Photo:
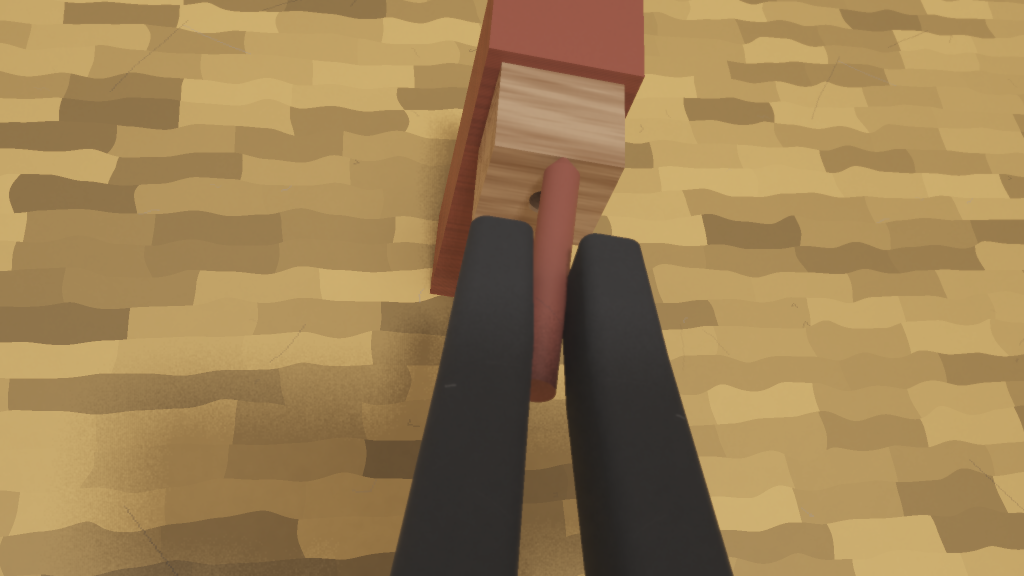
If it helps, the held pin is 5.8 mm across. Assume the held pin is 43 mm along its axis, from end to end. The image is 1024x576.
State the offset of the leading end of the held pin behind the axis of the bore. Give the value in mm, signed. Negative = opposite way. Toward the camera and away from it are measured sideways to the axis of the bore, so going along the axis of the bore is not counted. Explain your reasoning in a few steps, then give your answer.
Tip at (563, 160), bore at (547, 202)
Gap along the axis ≈ 0.3 mm
Pushed straight in, it lands at (563, 159)
Its miss has a component of 44.0 px toward the viewer
Scale that way ≈ 3.63 px/mm
Offset = 44.0 / 3.63 = 12.1 mm
=> -12.1
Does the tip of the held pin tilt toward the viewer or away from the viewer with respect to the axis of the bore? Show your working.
If it were straight, the held pin would be seen about 52° from end-on
It's seen about 44° from end-on
Its back end leans 52 - 44 = 8° toward the viewer, so its tip points away from the viewer
=> Away
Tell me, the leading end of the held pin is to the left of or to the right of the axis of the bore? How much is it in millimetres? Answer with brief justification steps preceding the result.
Tip at (563, 160), bore at (547, 202)
Gap along the axis ≈ 0.3 mm
Pushed straight in, it lands at (563, 159)
Its miss has a component of 14.8 px to the right
Scale that way ≈ 6.0 px/mm
Offset = 14.8 / 6.0 = 2.5 mm
=> Right, 2.5 mm
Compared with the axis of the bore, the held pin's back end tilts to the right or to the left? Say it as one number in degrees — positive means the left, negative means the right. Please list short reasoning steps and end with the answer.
Tip at (563, 160)
30 mm back along its center line: (544, 309)
If it were straight, that would be at (557, 325)
The difference has a component of 13.2 px to the left
At about 7.01 px/mm, that's 13.2 / 7.01 = 1.9 mm
Its back end leans asin(1.9 / 30) = 4° that way, so its tip points to the right
=> 4
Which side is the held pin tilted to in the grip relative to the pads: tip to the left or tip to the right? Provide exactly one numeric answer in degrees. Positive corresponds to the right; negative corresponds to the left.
5
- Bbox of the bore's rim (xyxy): [529, 192, 564, 213]
